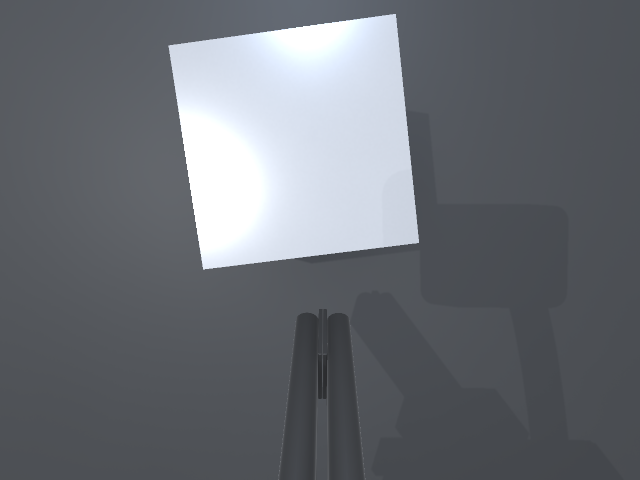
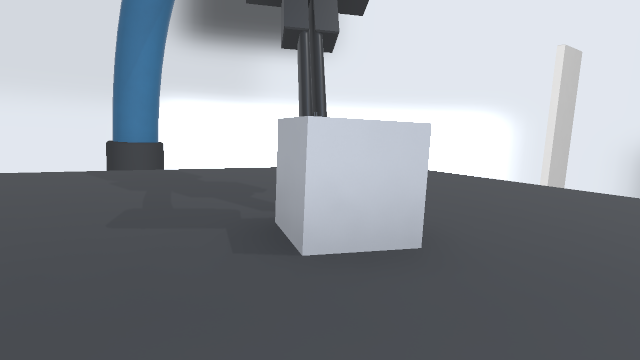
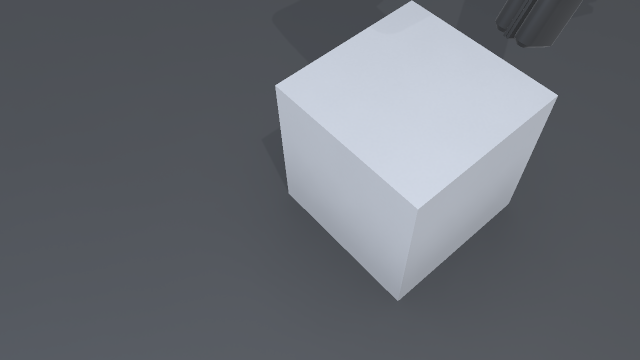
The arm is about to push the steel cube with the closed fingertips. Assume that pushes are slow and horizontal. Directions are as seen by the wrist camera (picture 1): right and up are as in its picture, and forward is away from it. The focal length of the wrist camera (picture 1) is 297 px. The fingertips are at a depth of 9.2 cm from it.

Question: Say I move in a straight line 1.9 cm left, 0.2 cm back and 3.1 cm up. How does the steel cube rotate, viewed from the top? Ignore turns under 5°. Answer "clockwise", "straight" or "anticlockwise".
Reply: clockwise

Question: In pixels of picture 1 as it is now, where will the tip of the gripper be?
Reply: (260, 231)

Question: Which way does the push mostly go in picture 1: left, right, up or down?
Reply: up

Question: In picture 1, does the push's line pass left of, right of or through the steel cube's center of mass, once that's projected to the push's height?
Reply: Left of it
